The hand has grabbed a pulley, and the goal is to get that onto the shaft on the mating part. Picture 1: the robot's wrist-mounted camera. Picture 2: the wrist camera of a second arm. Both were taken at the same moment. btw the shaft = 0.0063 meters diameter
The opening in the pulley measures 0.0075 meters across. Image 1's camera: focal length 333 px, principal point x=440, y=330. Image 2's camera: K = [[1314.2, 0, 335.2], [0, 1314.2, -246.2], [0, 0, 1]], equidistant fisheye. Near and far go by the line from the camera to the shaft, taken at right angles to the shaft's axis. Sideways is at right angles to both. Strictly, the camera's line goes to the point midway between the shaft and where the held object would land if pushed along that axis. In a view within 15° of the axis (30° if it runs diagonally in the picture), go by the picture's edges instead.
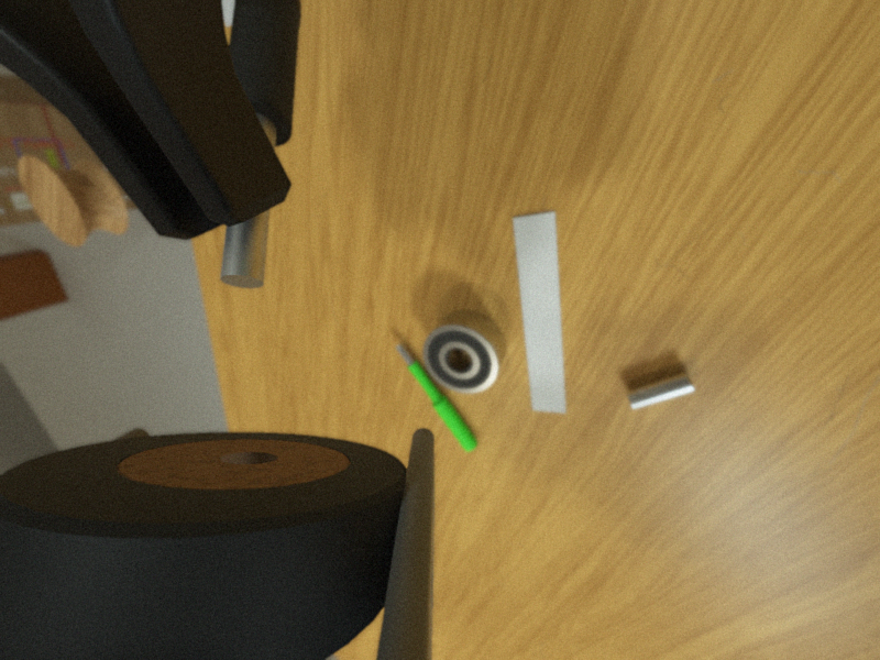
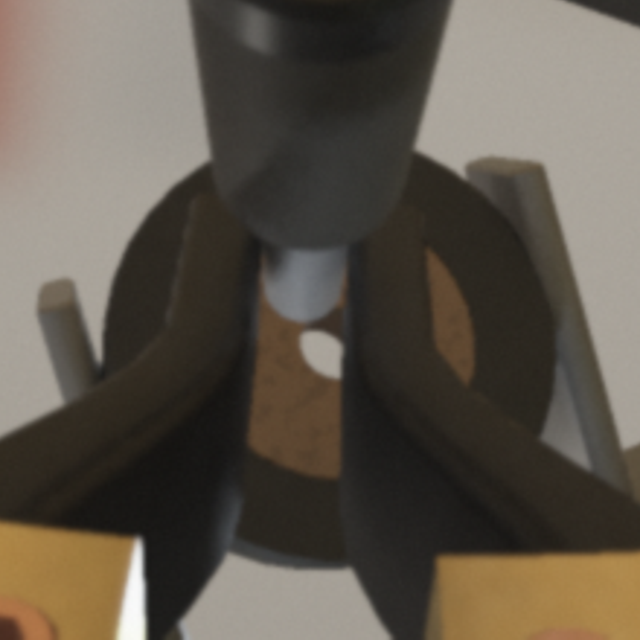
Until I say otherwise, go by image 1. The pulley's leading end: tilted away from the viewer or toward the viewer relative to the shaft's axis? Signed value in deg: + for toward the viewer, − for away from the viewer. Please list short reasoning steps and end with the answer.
Leading end at x=249, y=457
10 mm back along its center line: x=236, y=531
If it were straight, that would be at x=243, y=533
The difference has a component of 2.5 px away from the viewer
At about 2.13 px/mm, that's 2.5 / 2.13 = 1.2 mm
Its rear end leans asin(1.2 / 10) = 7° that way, so its leading end points toward the viewer
=> +7

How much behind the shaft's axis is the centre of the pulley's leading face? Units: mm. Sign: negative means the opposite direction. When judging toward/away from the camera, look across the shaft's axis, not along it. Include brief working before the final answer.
Image 1: leading end at x=249, y=457, shaft at x=242, y=282
Image 2: leading end at x=337, y=341, shaft at x=303, y=284
Let g be the gap along the axis, d the offset away from image 1's camera, and s the offset to the right in image 1
s ≈ 3.1 mm
In image 1 it looks 25.4 mm out along the axis: 0.94 g + 0.33 d - 0.01 s = 25.4
In image 2 it looks 3.8 mm across the axis (right is positive): -0.78 d + 0.62 s = 3.8
Solving: g = 27.9 mm, d = -2.4 mm
=> -2.4

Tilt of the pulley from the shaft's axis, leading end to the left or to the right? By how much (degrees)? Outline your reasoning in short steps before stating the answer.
Leading end at x=249, y=457
10 mm back along its center line: x=236, y=531
If it were straight, that would be at x=243, y=533
The difference has a component of 7.3 px to the left
At about 8.4 px/mm, that's 7.3 / 8.4 = 0.9 mm
Its rear end leans asin(0.9 / 10) = 5° that way, so its leading end points to the right
=> Right, 5 degrees

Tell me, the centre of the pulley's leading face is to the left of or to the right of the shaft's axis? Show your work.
Leading end at x=249, y=457, shaft at x=242, y=282
Gap along the axis ≈ 27.7 mm
Pushed straight on, it lands at x=264, y=280
Its miss has a component of 21.7 px to the right
Scale that way ≈ 6.95 px/mm
Offset = 21.7 / 6.95 = 3.1 mm
=> Right
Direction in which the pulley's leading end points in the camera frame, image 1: [0.10, -0.98, 0.16]
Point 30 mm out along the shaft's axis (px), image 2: x=299, y=353
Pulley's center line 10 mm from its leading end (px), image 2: x=320, y=358
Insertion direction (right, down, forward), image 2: [0.04, -0.60, -0.80]
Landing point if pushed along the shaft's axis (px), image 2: x=350, y=275
